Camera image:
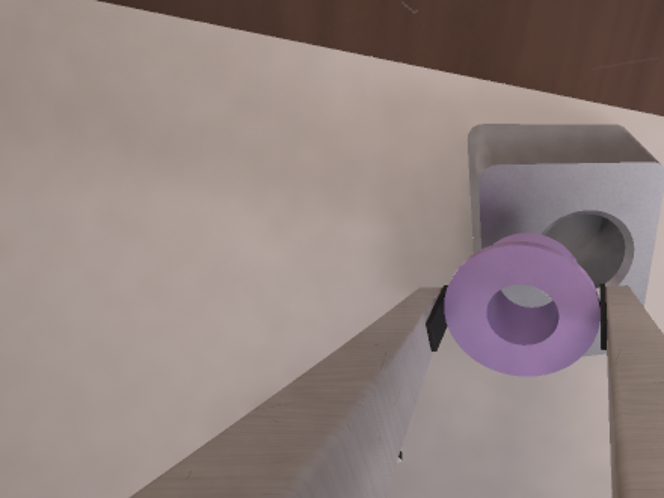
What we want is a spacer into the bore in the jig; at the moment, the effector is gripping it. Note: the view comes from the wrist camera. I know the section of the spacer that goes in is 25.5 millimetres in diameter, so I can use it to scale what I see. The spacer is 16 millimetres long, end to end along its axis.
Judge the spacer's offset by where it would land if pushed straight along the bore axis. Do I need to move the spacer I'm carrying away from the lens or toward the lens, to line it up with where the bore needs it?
I need to move it away from the lens.
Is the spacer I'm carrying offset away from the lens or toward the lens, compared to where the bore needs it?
It's offset toward the lens.
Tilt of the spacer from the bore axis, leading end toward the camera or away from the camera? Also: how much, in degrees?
10° away
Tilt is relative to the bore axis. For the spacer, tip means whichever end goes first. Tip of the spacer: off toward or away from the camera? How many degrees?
Away, 10°
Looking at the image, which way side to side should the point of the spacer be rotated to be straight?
Left
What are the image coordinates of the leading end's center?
(530, 280)
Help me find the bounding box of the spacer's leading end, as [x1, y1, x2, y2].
[478, 233, 581, 322]
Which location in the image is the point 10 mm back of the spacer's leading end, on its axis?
(525, 301)
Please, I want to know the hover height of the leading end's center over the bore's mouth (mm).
11.0
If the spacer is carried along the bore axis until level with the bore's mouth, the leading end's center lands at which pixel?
(522, 257)
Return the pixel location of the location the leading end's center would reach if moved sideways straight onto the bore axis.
(594, 281)
